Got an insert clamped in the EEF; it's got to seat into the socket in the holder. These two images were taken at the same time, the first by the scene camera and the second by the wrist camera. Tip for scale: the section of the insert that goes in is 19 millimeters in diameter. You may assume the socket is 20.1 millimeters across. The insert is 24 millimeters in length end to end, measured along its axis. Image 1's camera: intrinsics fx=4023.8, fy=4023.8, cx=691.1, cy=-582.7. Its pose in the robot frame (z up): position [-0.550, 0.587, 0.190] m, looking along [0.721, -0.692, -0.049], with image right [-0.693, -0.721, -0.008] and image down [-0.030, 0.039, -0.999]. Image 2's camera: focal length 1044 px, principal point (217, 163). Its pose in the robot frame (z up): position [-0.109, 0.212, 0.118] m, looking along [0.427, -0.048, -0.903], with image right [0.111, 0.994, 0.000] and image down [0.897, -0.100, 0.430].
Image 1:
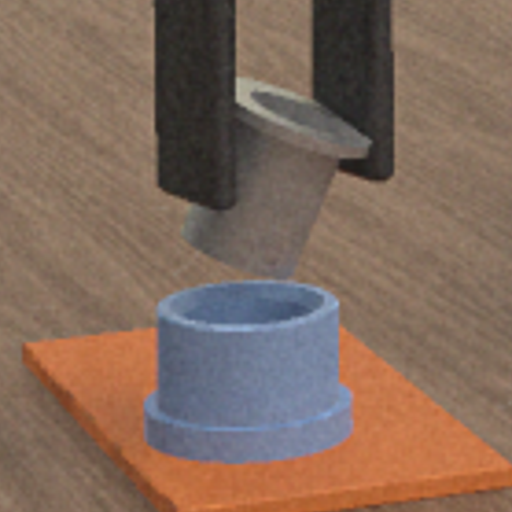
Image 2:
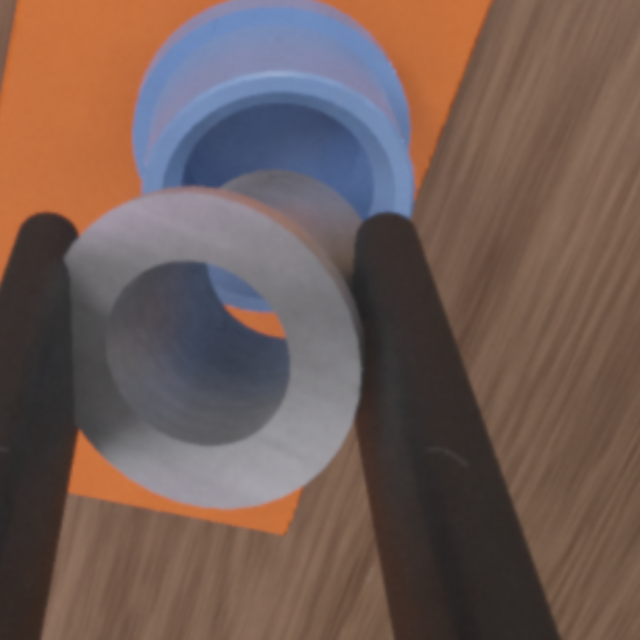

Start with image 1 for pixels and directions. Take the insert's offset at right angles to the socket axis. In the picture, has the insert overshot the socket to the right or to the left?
It has overshot to the left.

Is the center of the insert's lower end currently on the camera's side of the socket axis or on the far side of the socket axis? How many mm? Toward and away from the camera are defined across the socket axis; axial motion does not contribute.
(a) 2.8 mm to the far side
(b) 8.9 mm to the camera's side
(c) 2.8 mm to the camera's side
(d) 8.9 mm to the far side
a

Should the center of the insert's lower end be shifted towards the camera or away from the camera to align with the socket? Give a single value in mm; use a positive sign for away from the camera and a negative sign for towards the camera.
-2.8
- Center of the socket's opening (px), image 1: (247, 303)
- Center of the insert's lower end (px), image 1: (236, 252)
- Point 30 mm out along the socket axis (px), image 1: (244, 110)
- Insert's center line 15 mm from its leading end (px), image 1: (273, 163)
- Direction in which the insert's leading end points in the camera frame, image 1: [-0.38, 0.92, 0.01]
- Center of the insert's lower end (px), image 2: (279, 264)
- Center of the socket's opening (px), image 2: (278, 200)
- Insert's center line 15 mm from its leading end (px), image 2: (230, 316)
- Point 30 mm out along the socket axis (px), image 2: (298, 381)
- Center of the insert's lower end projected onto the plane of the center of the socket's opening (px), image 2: (275, 227)
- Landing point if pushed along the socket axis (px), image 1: (237, 299)
